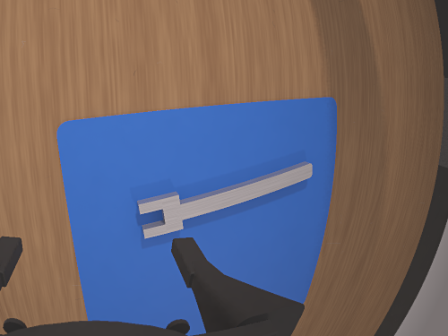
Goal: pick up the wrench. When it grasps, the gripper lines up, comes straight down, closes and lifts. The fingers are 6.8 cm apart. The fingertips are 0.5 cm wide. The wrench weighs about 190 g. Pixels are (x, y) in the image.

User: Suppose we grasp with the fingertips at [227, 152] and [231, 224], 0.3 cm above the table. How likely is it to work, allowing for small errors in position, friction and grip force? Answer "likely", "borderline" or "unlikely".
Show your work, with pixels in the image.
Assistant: Way in: clear.
The fingers overlap it by 0.6 cm from their tips.
Width at the pads: 1.4 cm
Once gripped, the pads press on it head-on.
Weight: about 190 g
Center of mass: [228, 196], 0.2 cm horizontally from the middle of where it's gripped
The pads can hold that.
Answer: likely
